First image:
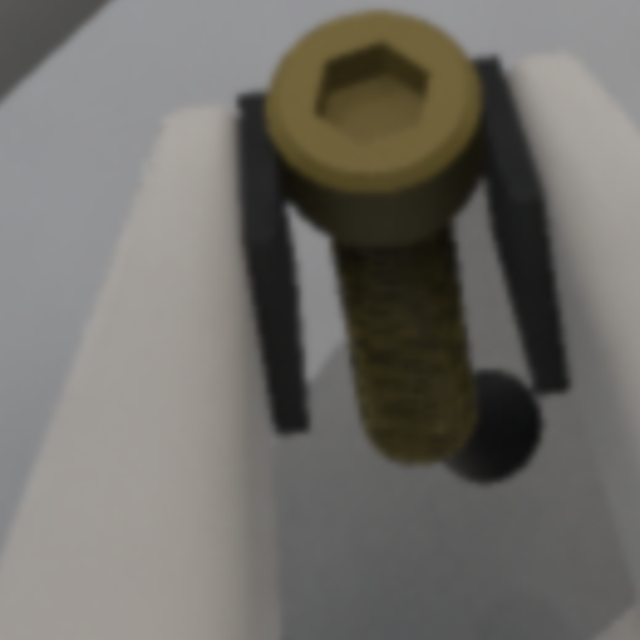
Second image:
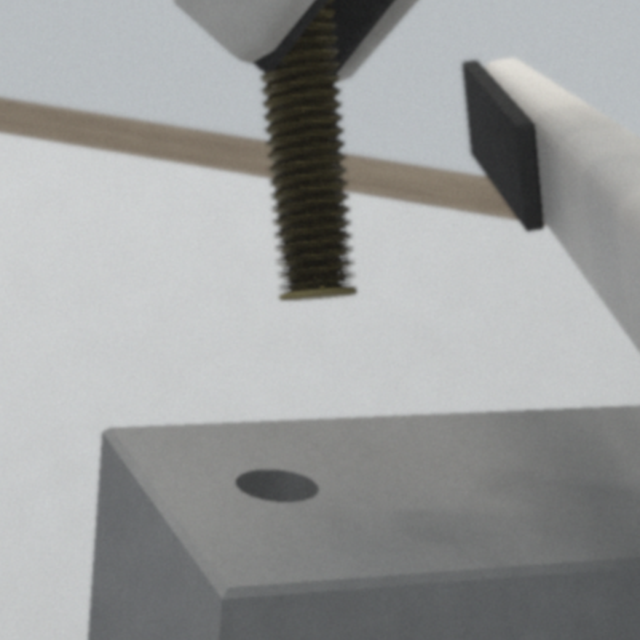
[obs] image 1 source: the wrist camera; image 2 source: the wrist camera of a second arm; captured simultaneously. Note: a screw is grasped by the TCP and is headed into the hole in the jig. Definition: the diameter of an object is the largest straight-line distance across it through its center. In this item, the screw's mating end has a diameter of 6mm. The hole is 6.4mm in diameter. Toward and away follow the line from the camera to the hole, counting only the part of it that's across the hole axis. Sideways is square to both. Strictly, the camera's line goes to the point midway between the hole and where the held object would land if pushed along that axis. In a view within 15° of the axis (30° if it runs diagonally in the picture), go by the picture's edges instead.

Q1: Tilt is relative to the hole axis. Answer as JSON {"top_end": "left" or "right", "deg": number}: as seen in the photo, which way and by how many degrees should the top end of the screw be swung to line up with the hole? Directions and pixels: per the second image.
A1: {"top_end": "right", "deg": 11}
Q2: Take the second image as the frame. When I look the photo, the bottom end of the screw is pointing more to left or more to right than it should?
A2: right
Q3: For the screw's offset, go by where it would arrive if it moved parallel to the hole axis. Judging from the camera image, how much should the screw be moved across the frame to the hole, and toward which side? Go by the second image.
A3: 2 mm toward the left
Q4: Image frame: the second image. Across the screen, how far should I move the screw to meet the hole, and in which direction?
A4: 2 mm to the left
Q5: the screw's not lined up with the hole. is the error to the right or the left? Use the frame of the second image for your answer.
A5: to the right
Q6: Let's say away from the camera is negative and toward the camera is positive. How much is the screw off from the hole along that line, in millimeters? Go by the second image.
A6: +1 mm
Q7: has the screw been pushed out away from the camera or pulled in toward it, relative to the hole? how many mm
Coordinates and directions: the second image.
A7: pulled in toward the camera, 1 mm
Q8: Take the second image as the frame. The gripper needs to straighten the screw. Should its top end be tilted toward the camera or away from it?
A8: toward
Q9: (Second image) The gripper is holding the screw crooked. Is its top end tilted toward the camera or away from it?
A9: away
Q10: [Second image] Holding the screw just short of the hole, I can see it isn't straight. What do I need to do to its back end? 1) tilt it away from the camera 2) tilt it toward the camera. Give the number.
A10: 2
